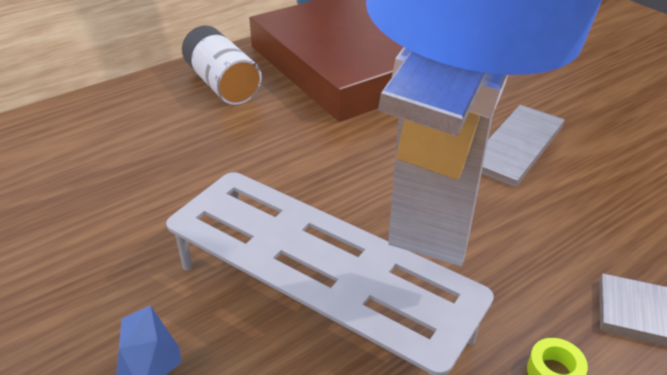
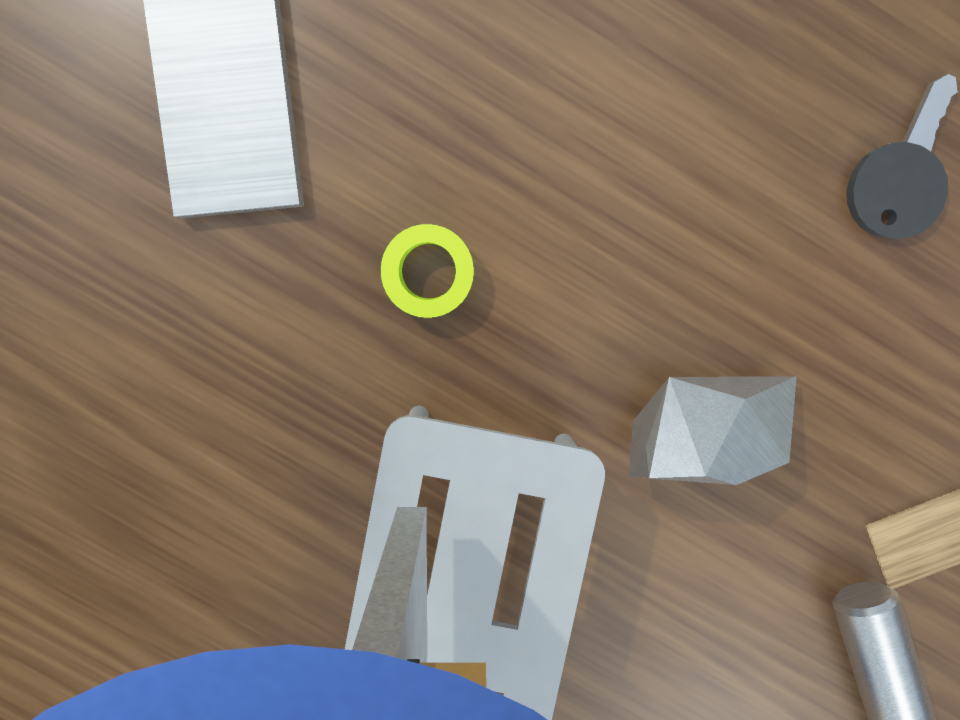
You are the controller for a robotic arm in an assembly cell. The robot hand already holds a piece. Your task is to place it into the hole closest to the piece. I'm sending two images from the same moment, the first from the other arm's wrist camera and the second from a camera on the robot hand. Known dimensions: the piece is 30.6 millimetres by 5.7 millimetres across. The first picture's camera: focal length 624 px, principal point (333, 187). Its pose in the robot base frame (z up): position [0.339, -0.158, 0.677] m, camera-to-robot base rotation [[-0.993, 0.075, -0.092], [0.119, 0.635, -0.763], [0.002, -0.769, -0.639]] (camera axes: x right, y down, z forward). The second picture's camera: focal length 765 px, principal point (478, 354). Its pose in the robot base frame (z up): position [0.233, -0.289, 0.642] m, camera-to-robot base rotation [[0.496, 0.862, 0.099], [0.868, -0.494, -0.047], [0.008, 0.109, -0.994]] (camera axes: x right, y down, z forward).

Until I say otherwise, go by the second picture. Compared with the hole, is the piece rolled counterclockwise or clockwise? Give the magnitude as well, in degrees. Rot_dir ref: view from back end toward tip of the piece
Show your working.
Across its tip, its midline runs from (398, 581) to (426, 581)
Matched to the hole, that would run from (398, 578) to (426, 584)
So it's rolled about 11° counterclockwise
Answer: counterclockwise, 11°

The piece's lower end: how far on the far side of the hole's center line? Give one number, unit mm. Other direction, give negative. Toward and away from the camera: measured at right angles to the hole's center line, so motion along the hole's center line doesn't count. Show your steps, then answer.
The second picture: tip at (412, 581), hole at (423, 544)
The first picture: tip at (426, 251), hole at (423, 282)
Let g be the gap along the axis, d the offset away from the second picture's camera, and s the offset to the right in the second picture
s ≈ -0.9 mm
In the second picture it looks 7.4 mm out along the axis: 0.35 g + 0.94 d + 0.01 s = 7.4
In the first picture it looks 12.8 mm out along the axis: 0.67 g + 0.27 d - 0.69 s = 12.8
Solving: g = 17.6 mm, d = 1.3 mm
Answer: 1.3
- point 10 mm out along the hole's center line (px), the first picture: (426, 266)
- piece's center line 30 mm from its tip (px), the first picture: (434, 194)
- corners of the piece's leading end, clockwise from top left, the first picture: (392, 236), (465, 257), (461, 266), (388, 245)
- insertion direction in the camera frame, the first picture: [0.00, 0.77, 0.64]
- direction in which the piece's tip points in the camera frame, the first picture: [0.00, 0.77, 0.64]
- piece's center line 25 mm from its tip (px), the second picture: (401, 642)
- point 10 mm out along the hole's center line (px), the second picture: (420, 561)
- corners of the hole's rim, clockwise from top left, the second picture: (423, 474), (450, 480), (424, 612), (397, 607)
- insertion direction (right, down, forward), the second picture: [-0.01, -0.11, 0.99]
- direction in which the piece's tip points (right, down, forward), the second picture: [-0.01, -0.11, 0.99]
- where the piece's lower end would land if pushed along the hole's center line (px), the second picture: (418, 549)
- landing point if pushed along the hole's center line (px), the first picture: (422, 280)

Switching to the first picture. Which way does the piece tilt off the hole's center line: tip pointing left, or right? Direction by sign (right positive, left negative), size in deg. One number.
0
